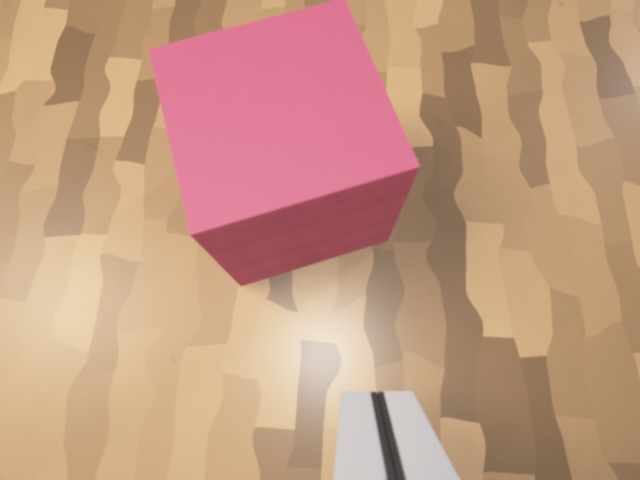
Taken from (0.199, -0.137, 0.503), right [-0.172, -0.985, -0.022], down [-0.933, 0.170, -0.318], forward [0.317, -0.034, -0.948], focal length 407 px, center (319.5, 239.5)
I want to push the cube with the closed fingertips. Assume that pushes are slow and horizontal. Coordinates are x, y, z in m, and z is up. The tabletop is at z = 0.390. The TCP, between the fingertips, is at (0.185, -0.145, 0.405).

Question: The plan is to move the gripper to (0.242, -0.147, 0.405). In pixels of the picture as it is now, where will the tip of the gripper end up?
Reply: (337, 198)

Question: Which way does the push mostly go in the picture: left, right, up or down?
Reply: up

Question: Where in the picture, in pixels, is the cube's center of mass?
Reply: (286, 159)

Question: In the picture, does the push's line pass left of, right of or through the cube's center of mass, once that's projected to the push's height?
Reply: Right of it

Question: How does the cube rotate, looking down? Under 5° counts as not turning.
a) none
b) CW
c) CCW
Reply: c
